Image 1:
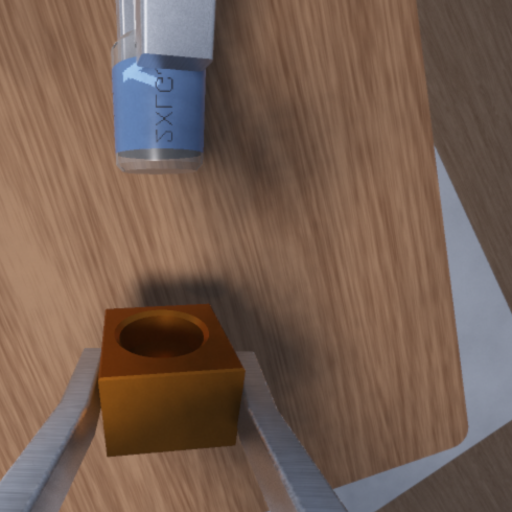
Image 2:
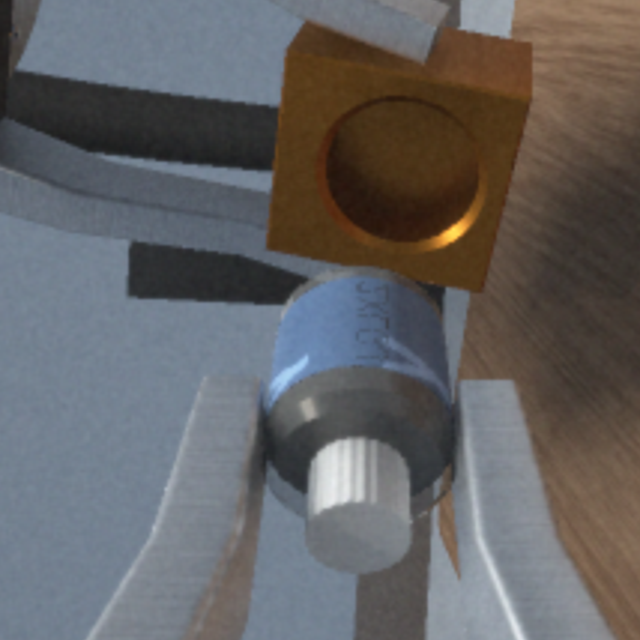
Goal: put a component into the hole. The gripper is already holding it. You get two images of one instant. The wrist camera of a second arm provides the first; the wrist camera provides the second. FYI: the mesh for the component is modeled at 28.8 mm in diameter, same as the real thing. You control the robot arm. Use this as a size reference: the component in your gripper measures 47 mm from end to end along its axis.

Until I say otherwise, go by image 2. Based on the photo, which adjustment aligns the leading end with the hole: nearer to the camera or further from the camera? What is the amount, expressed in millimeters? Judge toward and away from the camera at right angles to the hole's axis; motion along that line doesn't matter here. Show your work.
Image 2: leading end at (361, 329), hole at (400, 178)
Image 1: leading end at (159, 171), hole at (161, 331)
Let g be the gap along the axis, d the offset away from image 2's camera, and s the offset to the right in image 2
s ≈ 0.3 mm
In image 2 it looks 26.9 mm out along the axis: 0.44 g + 0.9 d = 26.9
In image 1 it looks 53.4 mm out along the axis: 0.86 g + 0.01 d + 0.5 s = 53.4
Solving: g = 61.9 mm, d = -0.4 mm
Answer: Further, 0.4 mm

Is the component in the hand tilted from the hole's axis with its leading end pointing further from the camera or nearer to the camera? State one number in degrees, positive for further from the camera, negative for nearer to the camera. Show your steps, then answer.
If it were straight, the component would be seen about 35° from end-on
It's seen about 36° from end-on
Its rear end leans 36 - 35 = 1° further from the camera, so its leading end points nearer to the camera
Answer: -1

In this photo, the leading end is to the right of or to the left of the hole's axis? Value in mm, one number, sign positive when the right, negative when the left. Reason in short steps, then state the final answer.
Leading end at (361, 329), hole at (400, 178)
Gap along the axis ≈ 61.6 mm
Pushed straight in, it lands at (402, 177)
Its miss has a component of 1.5 px to the right
Scale that way ≈ 4.4 px/mm
Offset = 1.5 / 4.4 = 0.3 mm
Answer: +0.3

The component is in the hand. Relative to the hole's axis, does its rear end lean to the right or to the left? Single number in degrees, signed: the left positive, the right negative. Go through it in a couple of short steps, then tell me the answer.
Leading end at (361, 329)
30 mm back along its center line: (359, 449)
If it were straight, that would be at (330, 442)
The difference has a component of 29.4 px to the right
At about 6.74 px/mm, that's 29.4 / 6.74 = 4.4 mm
Its rear end leans asin(4.4 / 30) = 8° that way, so its leading end points to the left
Answer: -8
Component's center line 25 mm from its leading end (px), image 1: (158, 85)
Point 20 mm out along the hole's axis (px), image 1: (161, 286)
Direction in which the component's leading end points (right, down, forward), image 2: [0.01, -0.56, 0.83]
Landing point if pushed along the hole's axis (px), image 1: (160, 330)

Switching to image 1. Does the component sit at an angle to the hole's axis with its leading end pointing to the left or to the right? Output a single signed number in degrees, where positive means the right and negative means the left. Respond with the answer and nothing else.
0
